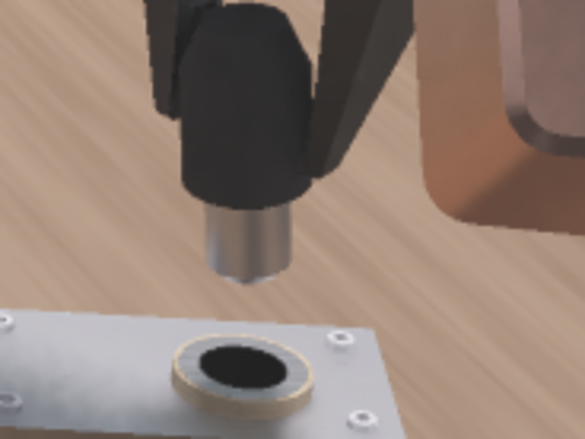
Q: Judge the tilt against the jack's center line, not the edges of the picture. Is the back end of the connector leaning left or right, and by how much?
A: Left, 6.6°
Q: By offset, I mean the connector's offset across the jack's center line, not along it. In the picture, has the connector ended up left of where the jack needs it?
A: Yes
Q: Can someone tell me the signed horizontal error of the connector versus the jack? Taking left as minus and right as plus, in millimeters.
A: -0.8 mm
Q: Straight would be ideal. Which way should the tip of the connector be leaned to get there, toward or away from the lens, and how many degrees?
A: Toward the lens, 2.4°
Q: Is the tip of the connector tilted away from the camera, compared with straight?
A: Yes
